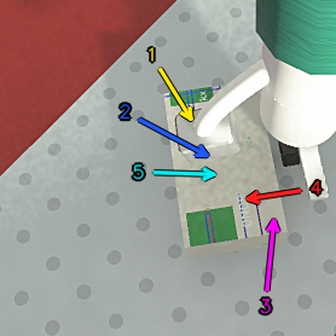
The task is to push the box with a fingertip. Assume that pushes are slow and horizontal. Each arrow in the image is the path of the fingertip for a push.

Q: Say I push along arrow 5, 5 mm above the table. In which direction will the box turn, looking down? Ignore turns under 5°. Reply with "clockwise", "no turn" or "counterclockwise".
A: no turn
